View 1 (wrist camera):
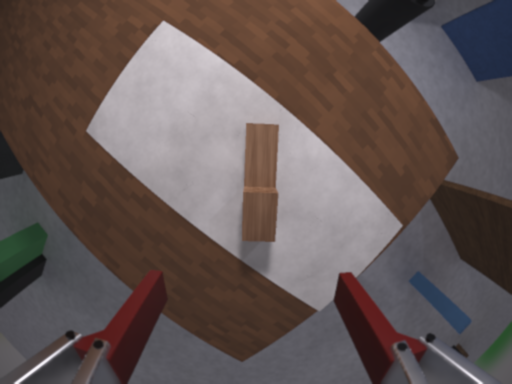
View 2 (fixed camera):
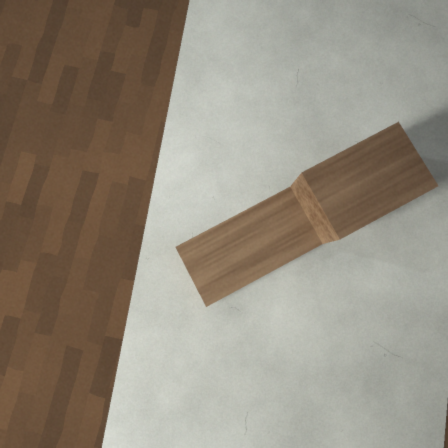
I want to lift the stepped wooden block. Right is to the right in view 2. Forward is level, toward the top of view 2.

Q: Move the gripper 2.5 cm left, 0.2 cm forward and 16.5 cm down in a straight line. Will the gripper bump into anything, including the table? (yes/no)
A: no
